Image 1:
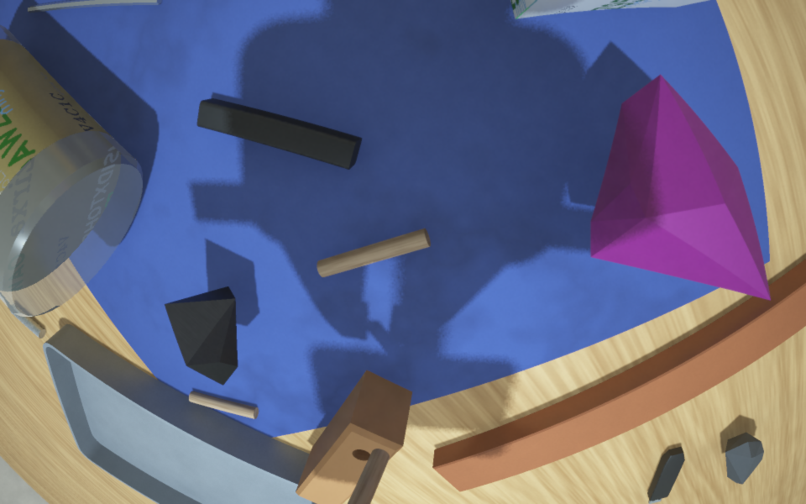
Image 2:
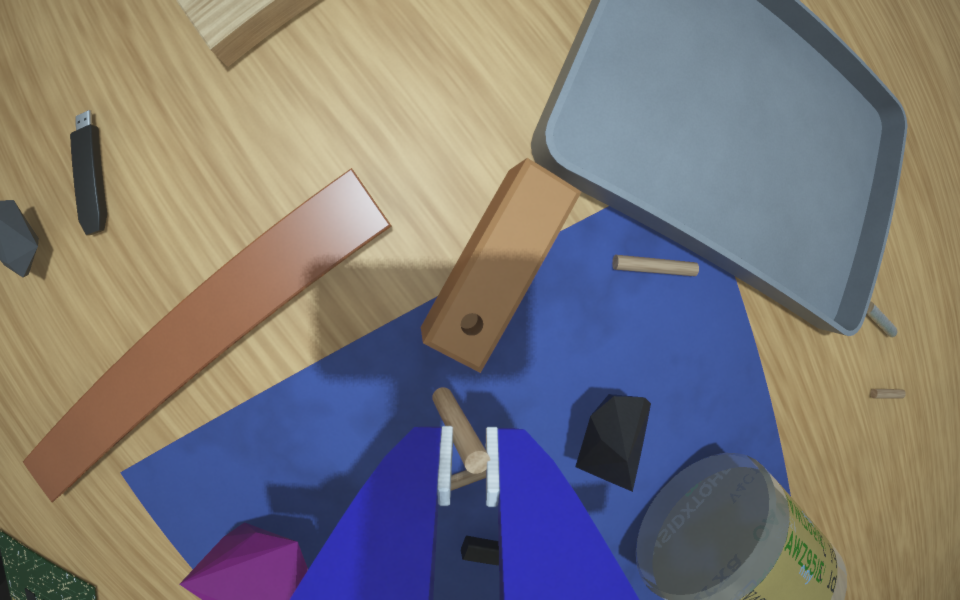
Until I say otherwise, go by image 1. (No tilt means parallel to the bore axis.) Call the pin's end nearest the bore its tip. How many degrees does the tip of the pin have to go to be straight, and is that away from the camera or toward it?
3°, toward the camera

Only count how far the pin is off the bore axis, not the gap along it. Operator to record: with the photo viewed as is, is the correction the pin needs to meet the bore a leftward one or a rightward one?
Leftward

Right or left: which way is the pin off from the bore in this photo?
It's off to the right.

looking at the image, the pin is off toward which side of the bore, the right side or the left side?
the right side

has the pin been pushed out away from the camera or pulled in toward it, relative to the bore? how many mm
pulled in toward the camera, 19.6 mm

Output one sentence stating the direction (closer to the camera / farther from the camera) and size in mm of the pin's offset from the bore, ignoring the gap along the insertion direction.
The pin is 19.6 mm closer to the camera.

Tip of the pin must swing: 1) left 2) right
1

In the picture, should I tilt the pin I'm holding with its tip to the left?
Yes
